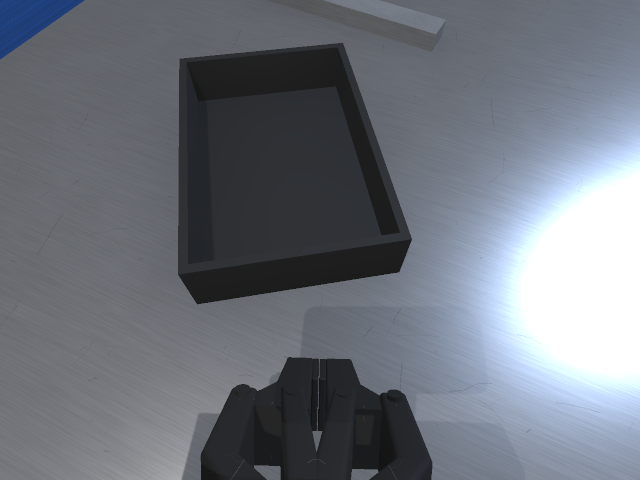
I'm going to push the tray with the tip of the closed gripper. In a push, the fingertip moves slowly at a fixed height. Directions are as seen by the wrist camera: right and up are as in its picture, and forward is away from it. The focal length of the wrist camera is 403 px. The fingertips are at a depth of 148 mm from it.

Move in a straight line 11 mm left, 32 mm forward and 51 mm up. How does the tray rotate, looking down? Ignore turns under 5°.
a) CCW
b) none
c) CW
b

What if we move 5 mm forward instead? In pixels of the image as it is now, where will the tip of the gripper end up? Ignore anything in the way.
[318, 377]
